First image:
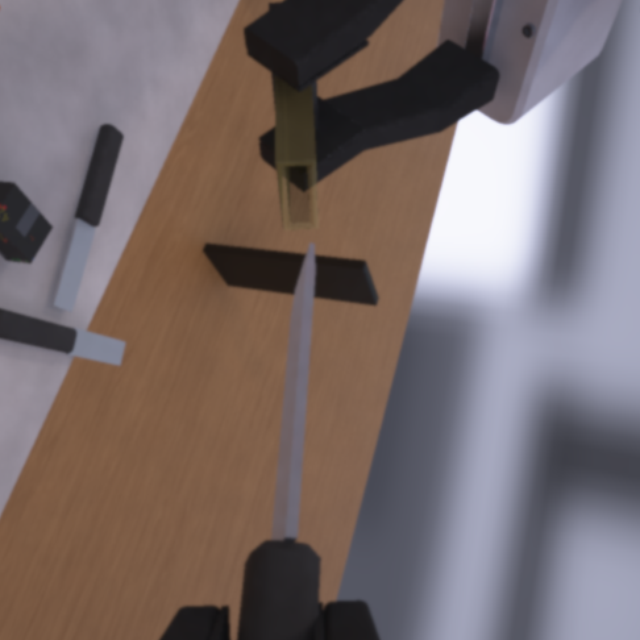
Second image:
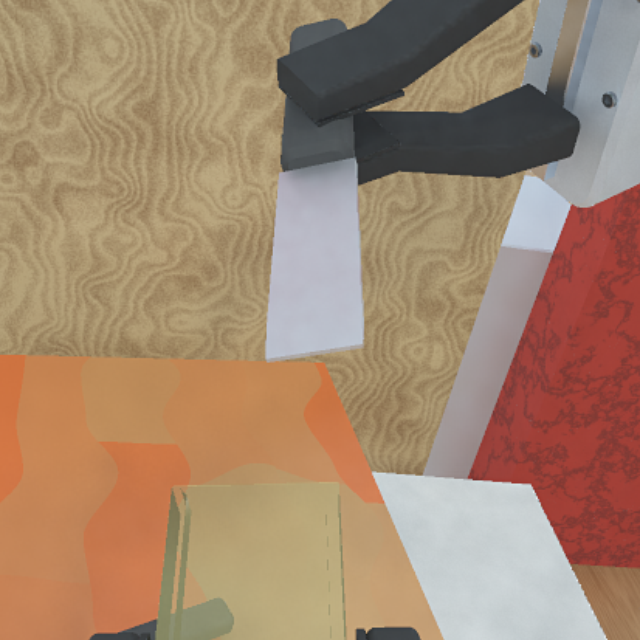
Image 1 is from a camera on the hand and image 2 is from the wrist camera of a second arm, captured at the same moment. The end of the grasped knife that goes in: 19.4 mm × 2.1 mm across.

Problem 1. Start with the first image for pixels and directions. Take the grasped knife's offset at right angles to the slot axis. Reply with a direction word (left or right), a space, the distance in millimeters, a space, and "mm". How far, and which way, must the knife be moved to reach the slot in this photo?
left 0.9 mm

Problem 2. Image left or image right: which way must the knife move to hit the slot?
Image left

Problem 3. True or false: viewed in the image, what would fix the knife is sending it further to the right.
False

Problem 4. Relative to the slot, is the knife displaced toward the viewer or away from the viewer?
Toward the viewer

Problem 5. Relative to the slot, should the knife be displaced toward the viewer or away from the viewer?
Away from the viewer

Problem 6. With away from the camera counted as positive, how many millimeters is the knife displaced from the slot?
-10.2 mm

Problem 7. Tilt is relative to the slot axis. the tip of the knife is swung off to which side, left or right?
right

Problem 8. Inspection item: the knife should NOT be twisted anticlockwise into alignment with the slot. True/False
False

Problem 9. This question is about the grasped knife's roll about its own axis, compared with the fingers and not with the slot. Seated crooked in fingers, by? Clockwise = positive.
+12.8°

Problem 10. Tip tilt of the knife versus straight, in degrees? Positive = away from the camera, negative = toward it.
+1.8°

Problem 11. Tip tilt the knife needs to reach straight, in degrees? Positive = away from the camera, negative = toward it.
-1.8°
